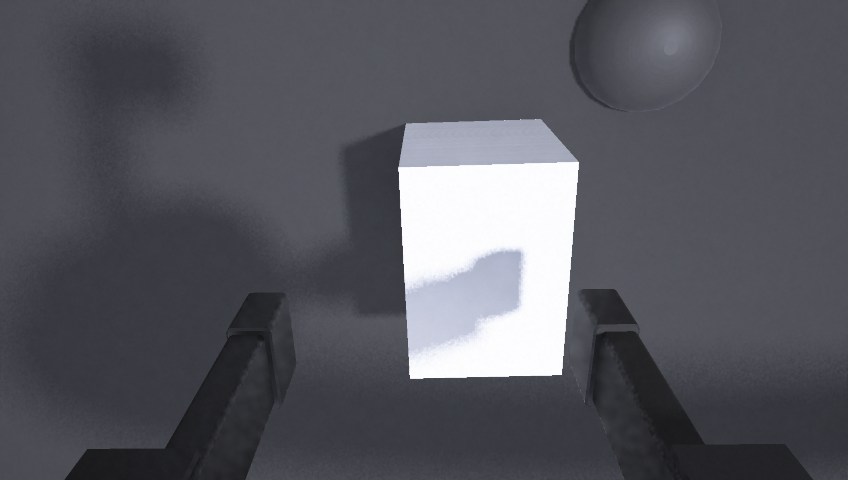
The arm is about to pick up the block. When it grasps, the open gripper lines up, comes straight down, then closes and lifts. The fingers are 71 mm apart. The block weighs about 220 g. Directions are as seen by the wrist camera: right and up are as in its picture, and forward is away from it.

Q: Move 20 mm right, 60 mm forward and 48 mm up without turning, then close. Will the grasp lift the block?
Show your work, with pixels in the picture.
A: Open fingertips: (388, 170) and (584, 167)
Their height above the table: 23 mm
Way in: clear.
The fingers overlap it by 37 mm from their tips.
Width at the pads: 52 mm
Once gripped, the pads press on it head-on.
Weight: about 220 g
Center of mass: (479, 241), 26 mm horizontally from the middle of where it's gripped
The pads can hold that.
Answer: Yes
